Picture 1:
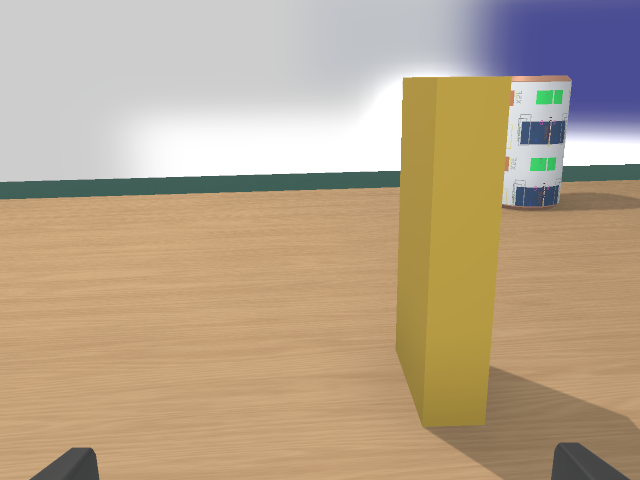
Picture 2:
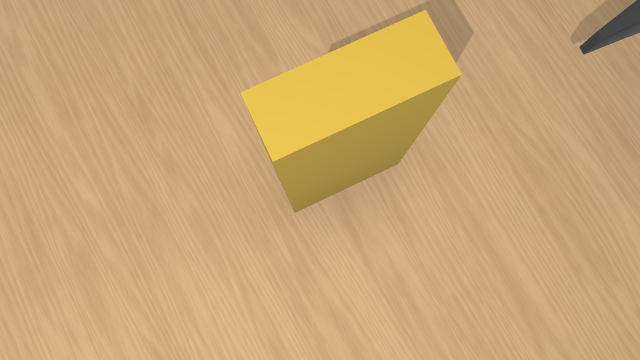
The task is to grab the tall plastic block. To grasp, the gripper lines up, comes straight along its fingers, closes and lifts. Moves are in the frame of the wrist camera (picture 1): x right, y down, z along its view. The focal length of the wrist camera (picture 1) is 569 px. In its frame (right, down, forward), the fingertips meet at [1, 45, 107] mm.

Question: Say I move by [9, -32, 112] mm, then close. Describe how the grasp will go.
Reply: A finger hits the tall plastic block on the way in.

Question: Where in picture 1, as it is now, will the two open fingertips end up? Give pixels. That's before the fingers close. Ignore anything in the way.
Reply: [235, 274] and [456, 271]

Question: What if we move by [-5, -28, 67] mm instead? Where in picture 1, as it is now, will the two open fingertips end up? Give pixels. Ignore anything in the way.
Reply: [168, 297] and [445, 294]

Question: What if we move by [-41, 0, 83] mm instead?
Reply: [73, 375] and [326, 373]
